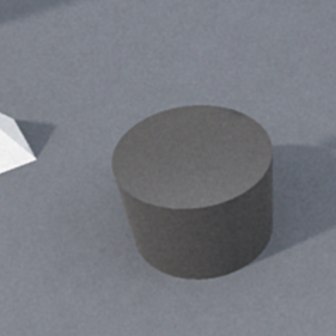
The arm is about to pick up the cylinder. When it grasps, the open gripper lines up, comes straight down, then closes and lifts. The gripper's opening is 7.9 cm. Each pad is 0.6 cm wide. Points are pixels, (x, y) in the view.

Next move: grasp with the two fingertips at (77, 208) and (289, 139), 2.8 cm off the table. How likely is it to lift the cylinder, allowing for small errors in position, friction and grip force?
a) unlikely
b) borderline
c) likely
c
